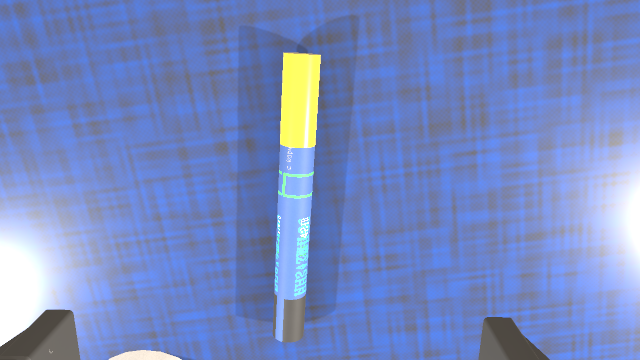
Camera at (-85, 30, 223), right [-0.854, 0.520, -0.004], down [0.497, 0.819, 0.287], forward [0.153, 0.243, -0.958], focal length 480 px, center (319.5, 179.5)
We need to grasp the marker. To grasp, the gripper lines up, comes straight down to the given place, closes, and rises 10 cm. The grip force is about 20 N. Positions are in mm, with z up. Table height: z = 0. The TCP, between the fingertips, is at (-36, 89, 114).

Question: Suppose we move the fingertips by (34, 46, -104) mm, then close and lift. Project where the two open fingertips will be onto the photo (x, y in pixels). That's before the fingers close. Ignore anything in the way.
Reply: (183, 311) and (393, 314)

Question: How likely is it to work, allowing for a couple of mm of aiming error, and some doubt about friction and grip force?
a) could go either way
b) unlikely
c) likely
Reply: a
